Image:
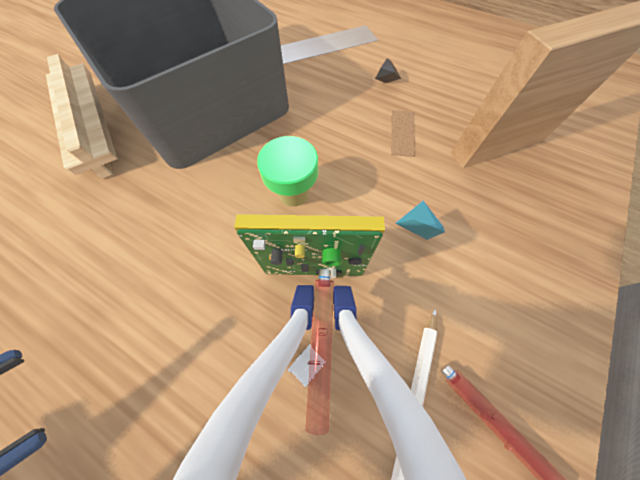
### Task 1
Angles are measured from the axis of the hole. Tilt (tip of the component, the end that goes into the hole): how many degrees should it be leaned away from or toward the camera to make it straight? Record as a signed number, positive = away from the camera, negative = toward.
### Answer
8.2°
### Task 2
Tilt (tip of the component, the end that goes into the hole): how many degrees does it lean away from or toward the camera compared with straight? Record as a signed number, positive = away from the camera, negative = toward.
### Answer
-8.2°
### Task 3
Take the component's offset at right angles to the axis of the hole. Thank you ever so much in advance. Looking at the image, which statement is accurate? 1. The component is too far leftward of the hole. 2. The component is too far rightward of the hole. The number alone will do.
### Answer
1
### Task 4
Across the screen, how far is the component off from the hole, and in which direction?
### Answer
3.5 mm to the left
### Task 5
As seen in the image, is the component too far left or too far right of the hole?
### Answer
Too far left
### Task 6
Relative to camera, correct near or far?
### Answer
Near
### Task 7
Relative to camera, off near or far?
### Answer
Far
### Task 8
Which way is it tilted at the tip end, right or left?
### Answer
right
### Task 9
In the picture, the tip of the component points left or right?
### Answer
right
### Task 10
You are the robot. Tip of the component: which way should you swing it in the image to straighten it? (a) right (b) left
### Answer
b
